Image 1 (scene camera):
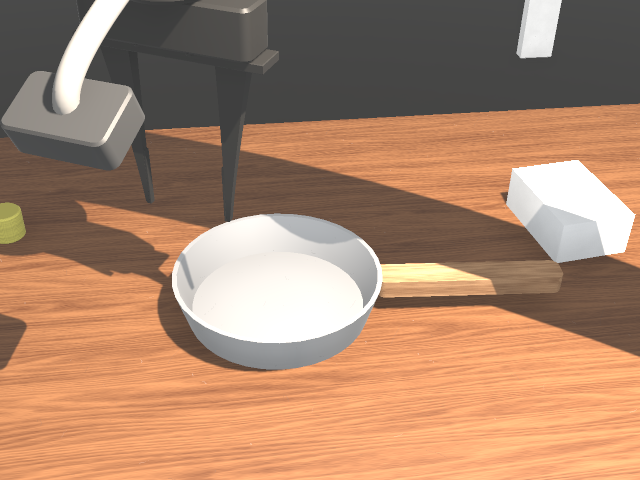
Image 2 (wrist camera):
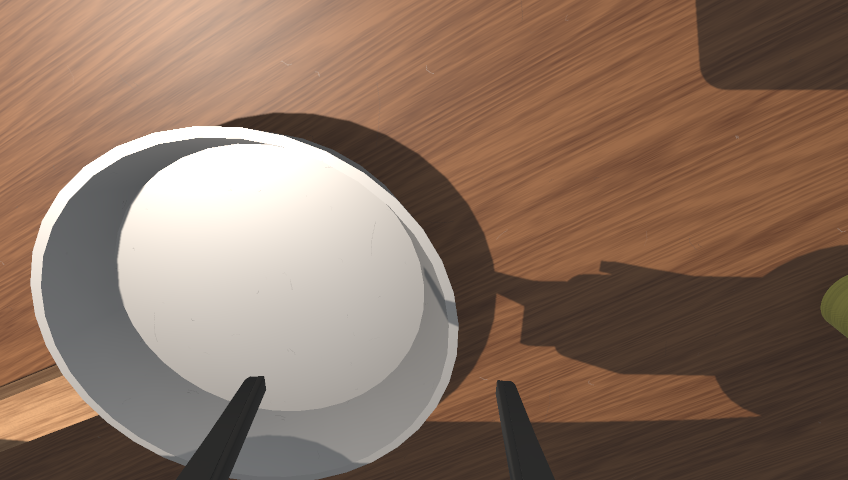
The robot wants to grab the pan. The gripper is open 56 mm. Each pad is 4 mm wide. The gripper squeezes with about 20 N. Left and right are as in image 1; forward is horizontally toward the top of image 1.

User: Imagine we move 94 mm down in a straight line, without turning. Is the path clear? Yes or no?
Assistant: No
